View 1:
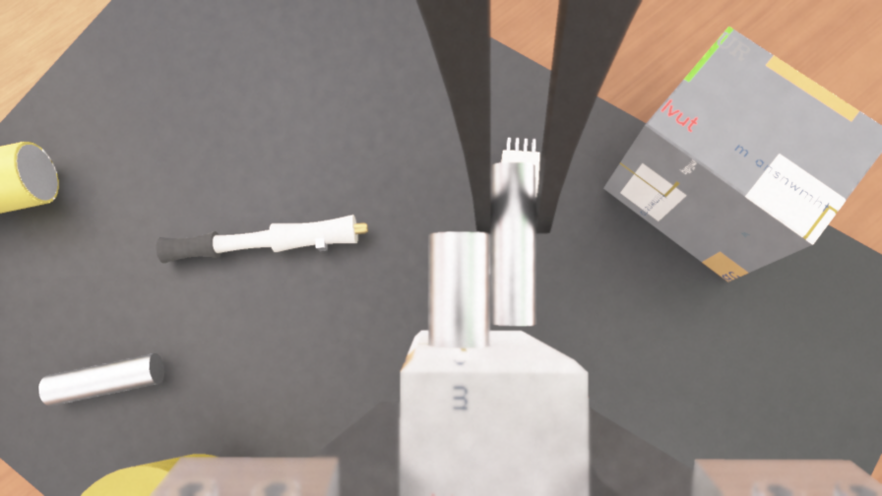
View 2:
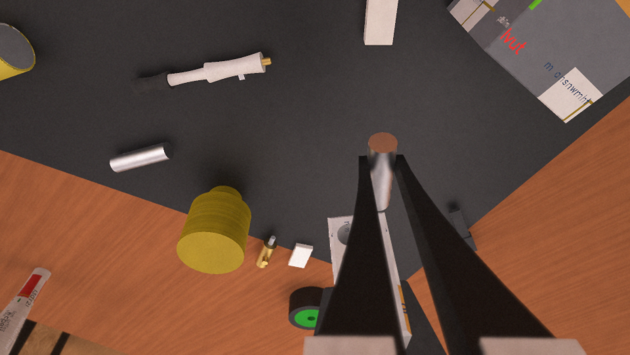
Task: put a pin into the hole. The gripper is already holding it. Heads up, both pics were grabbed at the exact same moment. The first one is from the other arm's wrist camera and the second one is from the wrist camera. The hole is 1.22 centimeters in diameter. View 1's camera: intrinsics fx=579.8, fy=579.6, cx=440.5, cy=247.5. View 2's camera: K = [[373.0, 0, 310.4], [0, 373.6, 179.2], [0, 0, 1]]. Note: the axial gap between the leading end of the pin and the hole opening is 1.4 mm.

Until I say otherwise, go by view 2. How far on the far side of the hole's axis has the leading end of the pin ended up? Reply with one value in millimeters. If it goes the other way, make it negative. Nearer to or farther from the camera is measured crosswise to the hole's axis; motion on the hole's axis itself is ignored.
19.4

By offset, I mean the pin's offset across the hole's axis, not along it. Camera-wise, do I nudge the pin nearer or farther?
nearer

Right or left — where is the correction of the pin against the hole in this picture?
Left

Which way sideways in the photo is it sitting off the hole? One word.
right
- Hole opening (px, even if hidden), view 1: (455,334)
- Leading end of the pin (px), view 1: (513,323)
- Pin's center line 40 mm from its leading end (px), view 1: (513,173)
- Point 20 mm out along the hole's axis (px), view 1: (455,249)
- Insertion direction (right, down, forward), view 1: [-0.01, 1.00, -0.06]
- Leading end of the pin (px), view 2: (377,201)
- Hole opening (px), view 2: (349,234)
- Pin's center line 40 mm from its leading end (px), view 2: (382,145)
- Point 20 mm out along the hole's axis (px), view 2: (349,211)
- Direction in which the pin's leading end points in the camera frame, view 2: [0.08, 0.62, 0.78]
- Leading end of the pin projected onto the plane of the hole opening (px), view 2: (377,202)
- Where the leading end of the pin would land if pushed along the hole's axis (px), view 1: (513,329)
